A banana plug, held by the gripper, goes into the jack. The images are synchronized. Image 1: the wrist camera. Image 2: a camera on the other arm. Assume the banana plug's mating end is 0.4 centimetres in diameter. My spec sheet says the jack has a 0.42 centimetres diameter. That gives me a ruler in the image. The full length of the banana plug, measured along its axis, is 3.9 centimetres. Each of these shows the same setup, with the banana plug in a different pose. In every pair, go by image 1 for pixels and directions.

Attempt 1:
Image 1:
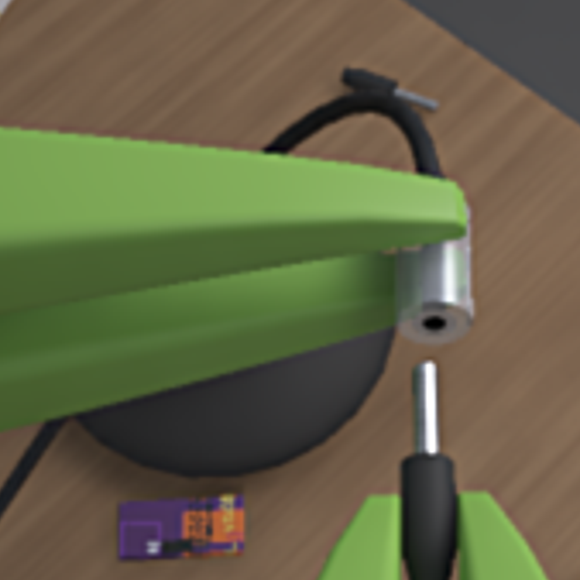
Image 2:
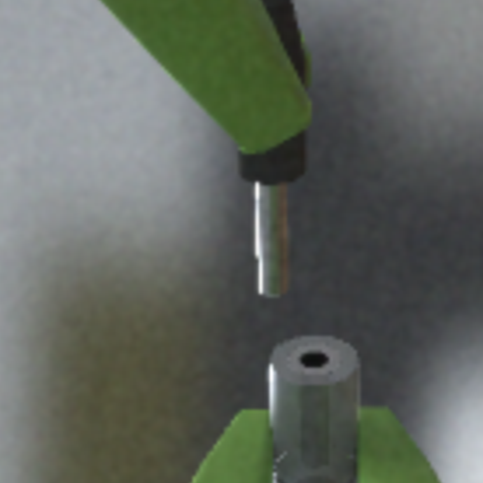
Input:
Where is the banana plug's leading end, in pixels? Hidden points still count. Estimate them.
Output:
(424, 367)

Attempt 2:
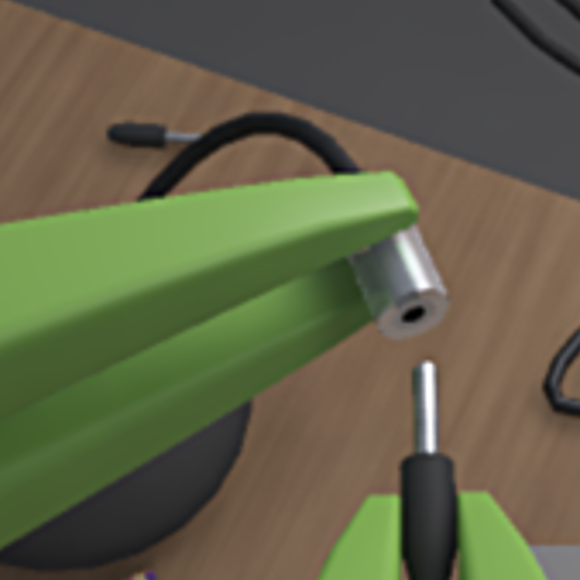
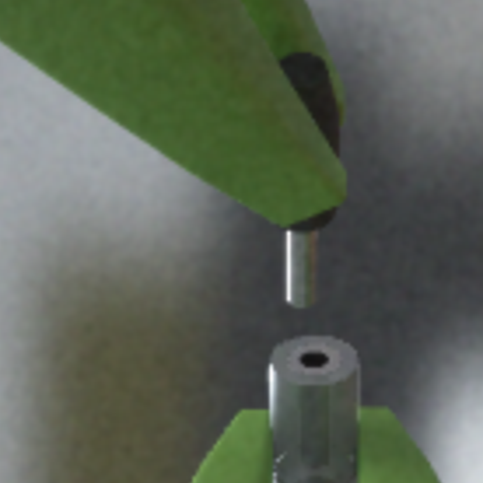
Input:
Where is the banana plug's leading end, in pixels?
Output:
(424, 367)

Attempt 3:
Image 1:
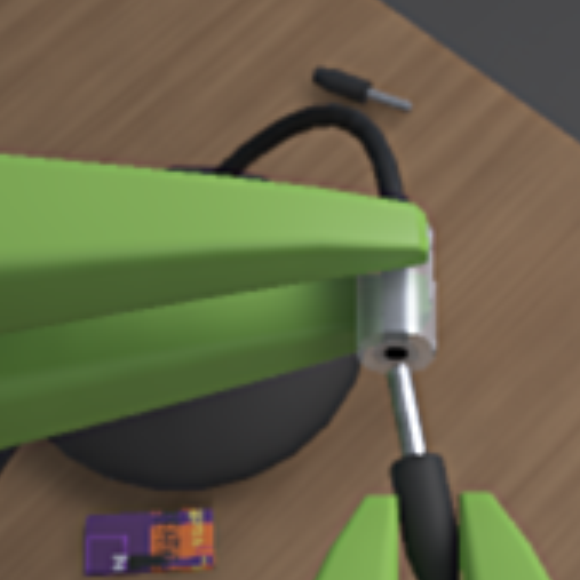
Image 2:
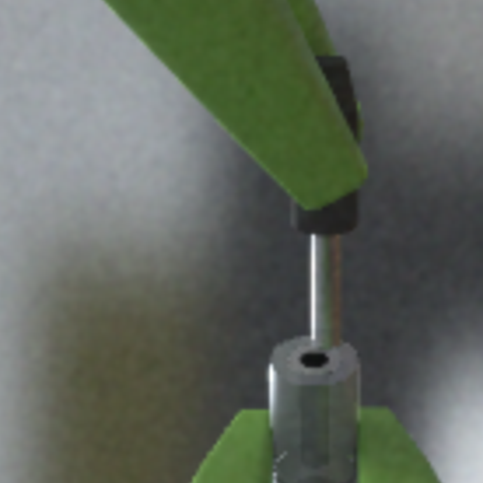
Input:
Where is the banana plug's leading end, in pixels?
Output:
(397, 369)
